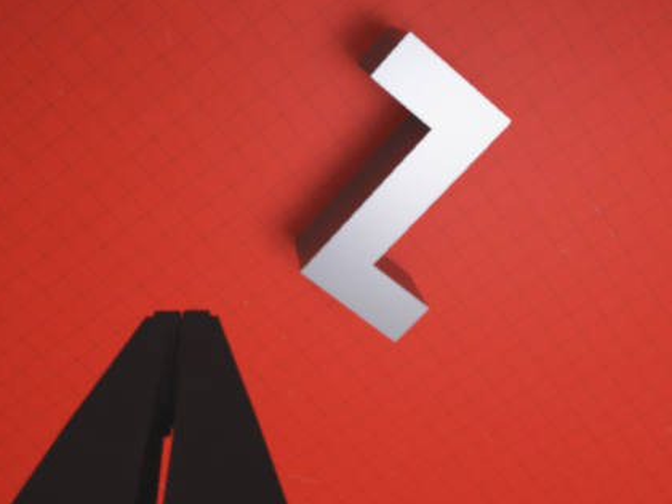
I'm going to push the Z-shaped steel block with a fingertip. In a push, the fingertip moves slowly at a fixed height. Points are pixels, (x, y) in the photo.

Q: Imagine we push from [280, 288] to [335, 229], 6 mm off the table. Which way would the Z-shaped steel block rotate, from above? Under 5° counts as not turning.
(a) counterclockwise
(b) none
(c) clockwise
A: b
